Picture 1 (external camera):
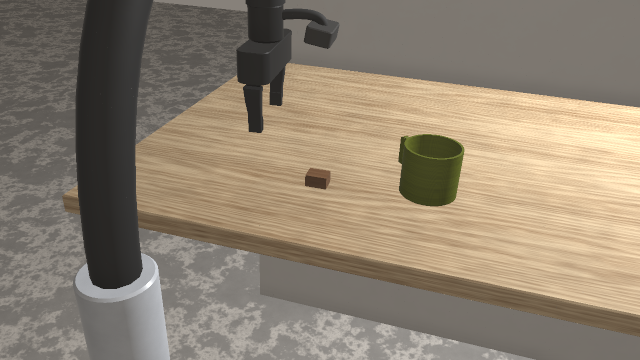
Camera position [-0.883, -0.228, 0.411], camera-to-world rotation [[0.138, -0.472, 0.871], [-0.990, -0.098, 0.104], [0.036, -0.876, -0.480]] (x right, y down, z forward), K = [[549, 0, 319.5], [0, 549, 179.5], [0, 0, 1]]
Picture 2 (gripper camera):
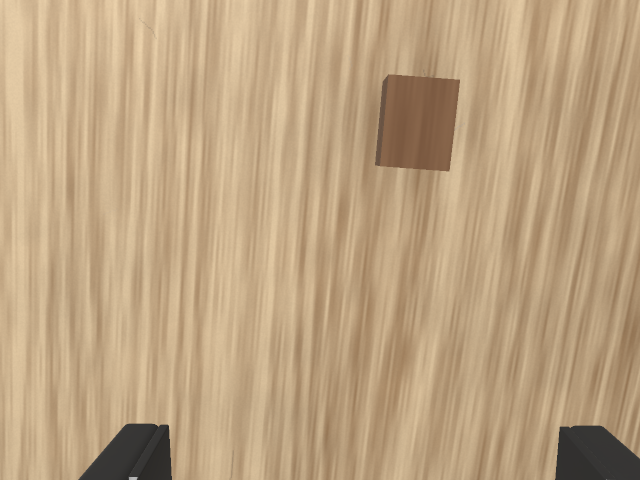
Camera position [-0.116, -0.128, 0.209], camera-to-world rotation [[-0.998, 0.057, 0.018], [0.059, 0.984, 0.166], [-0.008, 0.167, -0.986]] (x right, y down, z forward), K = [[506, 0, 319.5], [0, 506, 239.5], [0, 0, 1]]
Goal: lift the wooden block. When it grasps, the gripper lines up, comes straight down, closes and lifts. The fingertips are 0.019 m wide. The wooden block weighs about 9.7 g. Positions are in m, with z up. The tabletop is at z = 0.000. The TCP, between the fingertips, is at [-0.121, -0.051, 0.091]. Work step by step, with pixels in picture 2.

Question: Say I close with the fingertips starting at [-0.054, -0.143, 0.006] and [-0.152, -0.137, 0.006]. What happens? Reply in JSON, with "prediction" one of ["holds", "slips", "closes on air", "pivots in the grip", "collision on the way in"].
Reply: Open fingertips: [166, 124] and [415, 127]
Their height above the table: 0.006 m
Way in: a finger hits the wooden block at [424, 138].
Answer: {"prediction": "collision on the way in"}
